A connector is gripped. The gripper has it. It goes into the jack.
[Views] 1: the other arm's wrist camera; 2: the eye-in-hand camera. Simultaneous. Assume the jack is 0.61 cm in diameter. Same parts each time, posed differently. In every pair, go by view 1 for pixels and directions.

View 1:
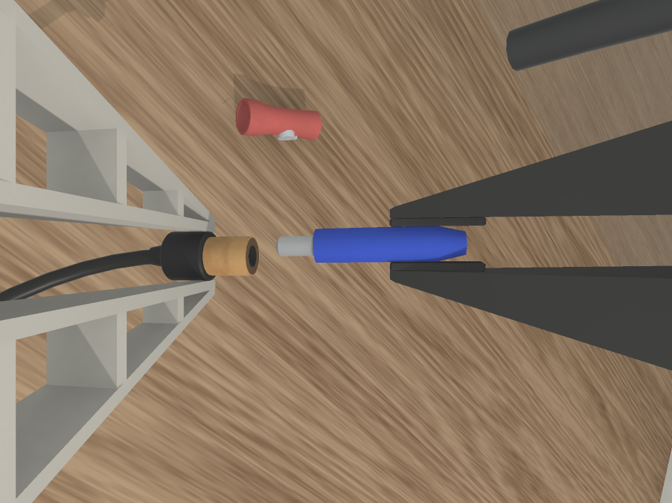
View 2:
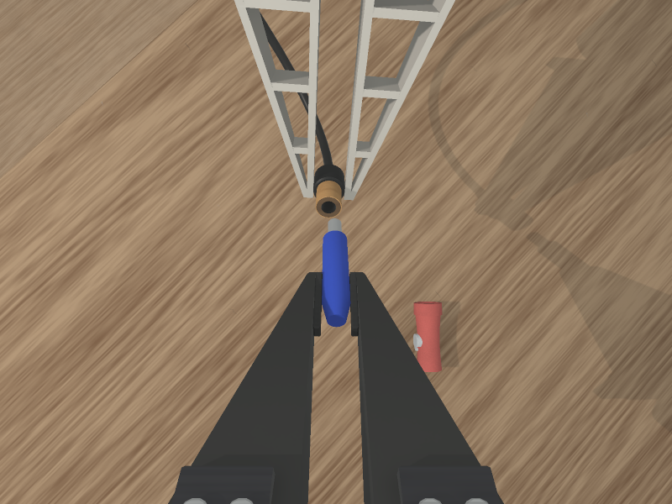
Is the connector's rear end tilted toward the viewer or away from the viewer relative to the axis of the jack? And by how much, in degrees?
0 degrees
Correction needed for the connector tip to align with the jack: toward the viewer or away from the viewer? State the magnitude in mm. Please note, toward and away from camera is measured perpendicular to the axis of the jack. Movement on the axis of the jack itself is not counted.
2.9 mm toward
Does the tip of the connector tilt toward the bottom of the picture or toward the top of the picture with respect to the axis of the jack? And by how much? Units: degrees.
1 degree down

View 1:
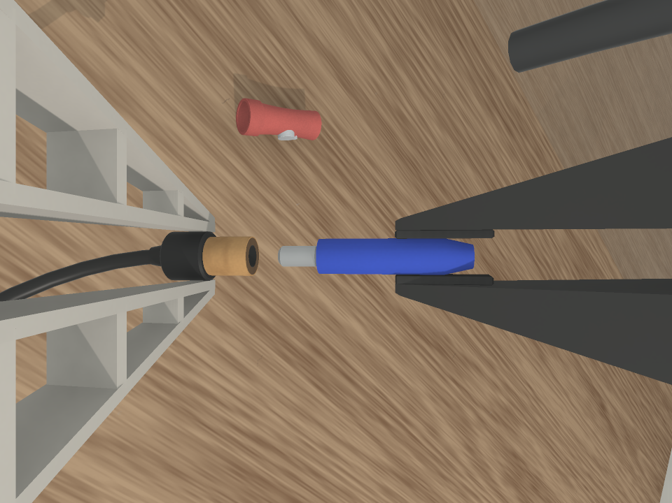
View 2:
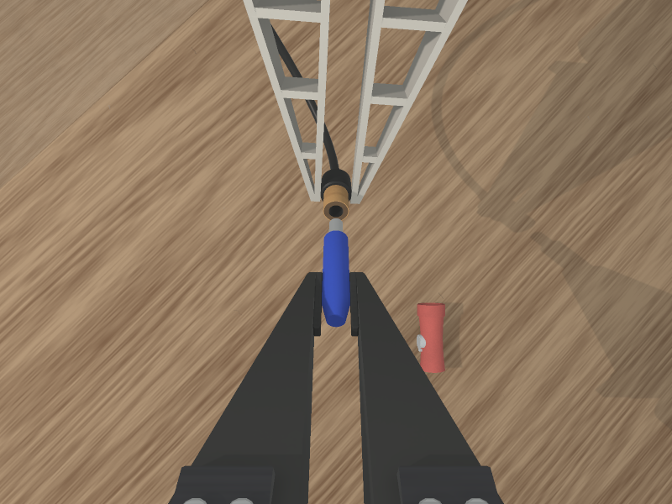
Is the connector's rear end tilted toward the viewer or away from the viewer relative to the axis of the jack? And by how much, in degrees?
0 degrees
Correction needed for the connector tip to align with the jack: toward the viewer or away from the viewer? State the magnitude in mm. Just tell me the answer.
0.0 mm
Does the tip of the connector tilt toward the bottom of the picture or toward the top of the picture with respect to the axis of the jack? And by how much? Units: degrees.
0 degrees

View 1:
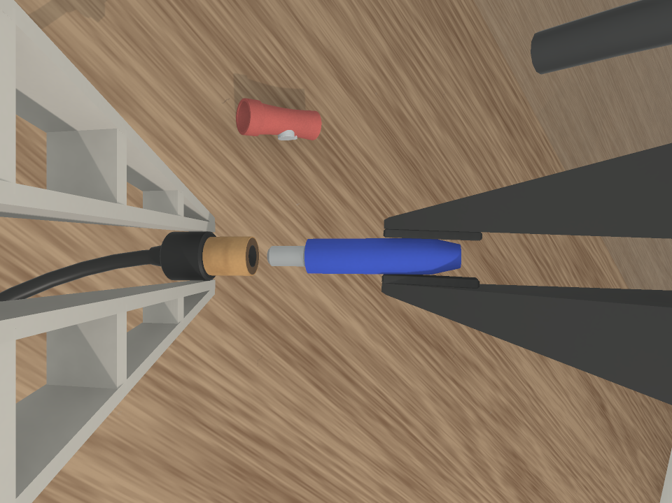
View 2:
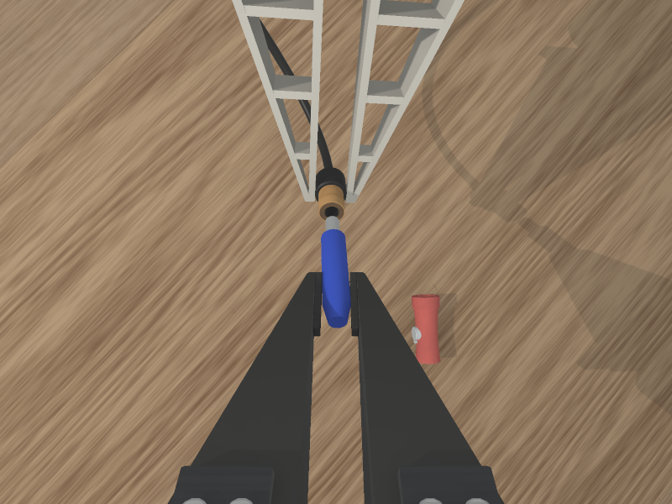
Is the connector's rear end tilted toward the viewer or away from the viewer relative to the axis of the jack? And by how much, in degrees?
0 degrees
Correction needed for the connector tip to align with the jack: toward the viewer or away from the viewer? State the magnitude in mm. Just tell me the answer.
0.2 mm toward
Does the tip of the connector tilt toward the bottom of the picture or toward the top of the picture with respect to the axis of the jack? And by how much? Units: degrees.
0 degrees

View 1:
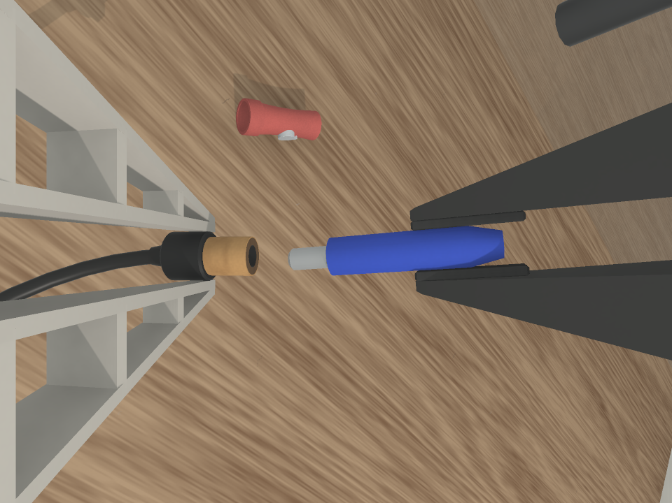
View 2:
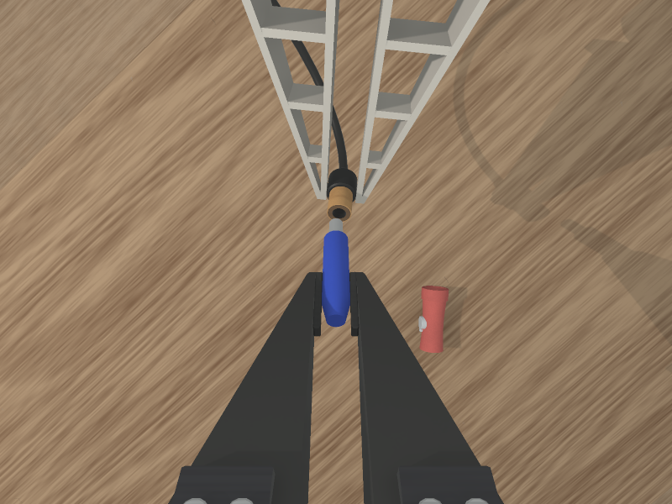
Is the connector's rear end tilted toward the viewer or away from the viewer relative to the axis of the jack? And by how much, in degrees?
8 degrees toward
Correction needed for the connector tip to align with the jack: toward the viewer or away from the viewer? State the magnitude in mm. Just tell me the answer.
6.9 mm away
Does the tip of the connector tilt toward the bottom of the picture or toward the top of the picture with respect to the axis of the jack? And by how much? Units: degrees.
4 degrees down

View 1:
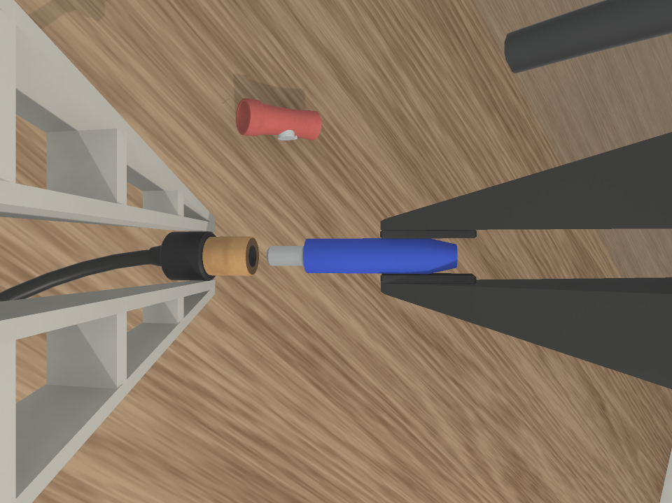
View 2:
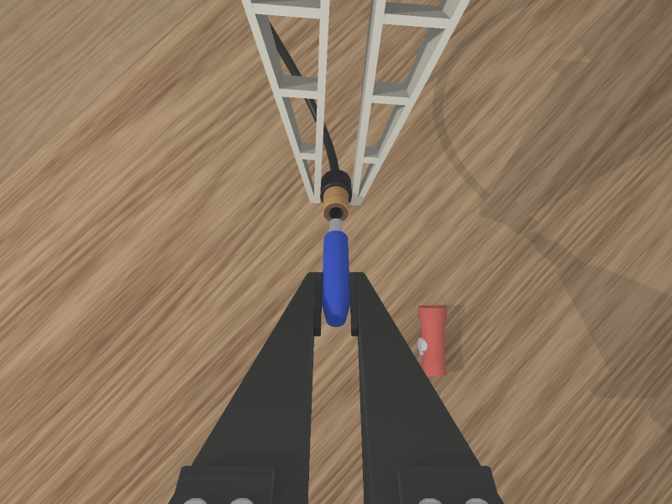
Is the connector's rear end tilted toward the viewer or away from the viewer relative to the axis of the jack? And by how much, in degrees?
0 degrees
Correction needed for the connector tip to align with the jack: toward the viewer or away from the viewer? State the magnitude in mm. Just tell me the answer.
1.8 mm toward
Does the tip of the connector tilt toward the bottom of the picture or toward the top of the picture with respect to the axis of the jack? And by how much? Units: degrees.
0 degrees
